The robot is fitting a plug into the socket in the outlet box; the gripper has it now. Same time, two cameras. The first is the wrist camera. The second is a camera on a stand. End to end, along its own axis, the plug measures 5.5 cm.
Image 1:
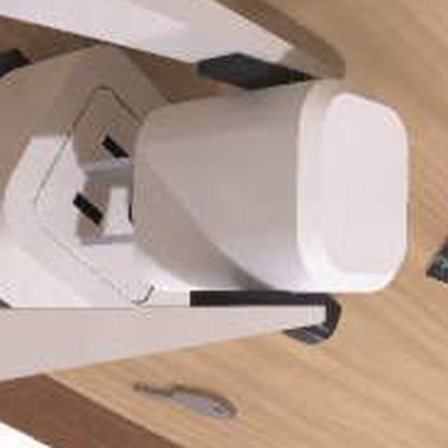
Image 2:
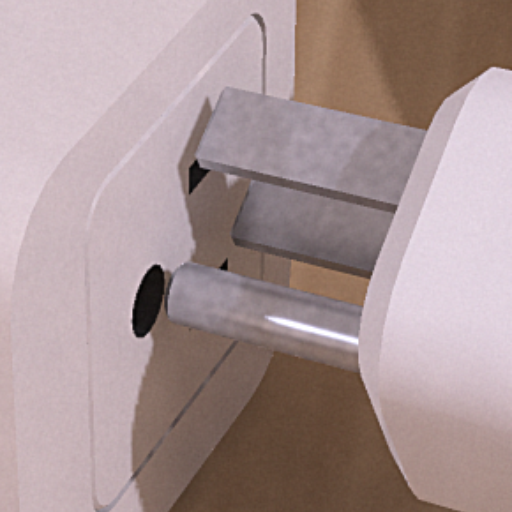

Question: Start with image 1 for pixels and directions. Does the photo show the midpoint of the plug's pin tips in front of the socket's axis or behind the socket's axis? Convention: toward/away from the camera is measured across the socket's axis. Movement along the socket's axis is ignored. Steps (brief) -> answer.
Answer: Image 1: tip at (115, 208), socket at (120, 196)
Image 2: tip at (202, 223), socket at (181, 261)
Let g be the gap along the axis, d the offset away from image 1's camera, and s the offset downward in image 1
s ≈ 2.1 mm
In image 1 it looks -1.1 mm out along the axis: 0.66 g + 0.75 d - 0.01 s = -1.1
In image 2 it looks 0.9 mm out along the axis: 0.94 g - 0.08 d - 0.34 s = 0.9
Solving: g = 1.5 mm, d = -2.7 mm
Answer: In front
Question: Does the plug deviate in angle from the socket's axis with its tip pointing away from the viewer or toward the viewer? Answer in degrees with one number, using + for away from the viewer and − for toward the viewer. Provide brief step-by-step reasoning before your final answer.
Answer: Tip at (115, 208)
50 mm back along its center line: (338, 188)
If it were straight, that would be at (338, 188)
The difference has a component of 0.0 px away from the viewer
At about 3.86 px/mm, that's 0.0 / 3.86 = 0.0 mm
Its back end leans asin(0.0 / 50) = 0° that way
Answer: 0
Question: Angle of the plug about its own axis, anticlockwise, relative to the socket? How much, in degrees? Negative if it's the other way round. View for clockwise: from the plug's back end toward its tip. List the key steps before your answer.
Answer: Across its tip, its midline runs from (114, 248) to (116, 169)
Matched to the socket, that would run from (99, 241) to (130, 176)
So it's rolled about 30° anticlockwise
Answer: 30
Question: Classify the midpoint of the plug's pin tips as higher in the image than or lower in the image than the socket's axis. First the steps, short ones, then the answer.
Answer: Tip at (115, 208), socket at (120, 196)
Gap along the axis ≈ 1.4 mm
Pushed straight in, it lands at (110, 209)
Its miss has a component of 11.7 px toward the bottom of the picture
Scale that way ≈ 5.51 px/mm
Offset = 11.7 / 5.51 = 2.1 mm
Answer: Lower
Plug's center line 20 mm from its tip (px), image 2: (458, 287)
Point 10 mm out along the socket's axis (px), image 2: (304, 292)
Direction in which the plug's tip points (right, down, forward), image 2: [-0.85, -0.21, 0.49]
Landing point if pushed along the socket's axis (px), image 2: (185, 219)
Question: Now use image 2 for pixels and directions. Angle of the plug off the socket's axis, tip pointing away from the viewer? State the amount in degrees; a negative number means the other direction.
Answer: 0
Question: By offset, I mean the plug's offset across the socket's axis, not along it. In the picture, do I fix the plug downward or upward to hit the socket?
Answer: Fix it downward in the picture.
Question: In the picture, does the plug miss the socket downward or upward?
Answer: It misses upward in the picture.
